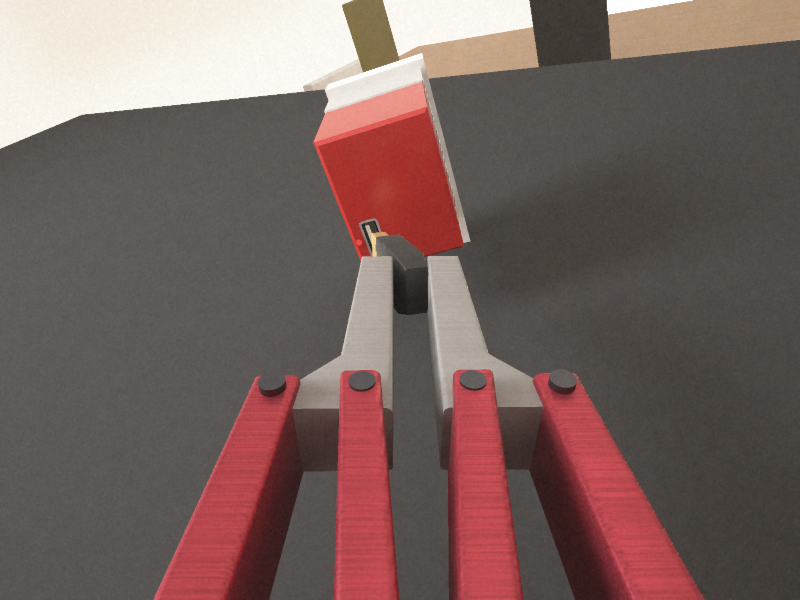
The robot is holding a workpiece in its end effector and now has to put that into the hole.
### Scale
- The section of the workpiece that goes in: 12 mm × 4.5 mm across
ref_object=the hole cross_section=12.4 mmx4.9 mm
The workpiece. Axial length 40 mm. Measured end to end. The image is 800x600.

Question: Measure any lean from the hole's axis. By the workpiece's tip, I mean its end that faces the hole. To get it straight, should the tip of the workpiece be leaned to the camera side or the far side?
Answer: Lean it 15° to the camera side.
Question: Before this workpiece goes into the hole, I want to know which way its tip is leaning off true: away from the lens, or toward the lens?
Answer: Away from the lens
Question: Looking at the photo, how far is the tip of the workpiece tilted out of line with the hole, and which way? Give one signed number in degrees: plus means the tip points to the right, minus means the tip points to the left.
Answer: -14°
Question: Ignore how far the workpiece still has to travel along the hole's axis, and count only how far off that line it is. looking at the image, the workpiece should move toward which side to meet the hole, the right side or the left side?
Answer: the left side
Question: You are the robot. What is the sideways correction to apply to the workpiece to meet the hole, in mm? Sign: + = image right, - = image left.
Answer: -2.0 mm
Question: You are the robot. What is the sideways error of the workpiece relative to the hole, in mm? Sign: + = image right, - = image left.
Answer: +2.0 mm
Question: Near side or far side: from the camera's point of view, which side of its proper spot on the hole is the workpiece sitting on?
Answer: Near side
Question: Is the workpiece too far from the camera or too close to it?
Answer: Too close to the camera, by 3.1 mm.
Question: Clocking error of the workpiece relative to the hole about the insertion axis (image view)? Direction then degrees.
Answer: CW 17 deg
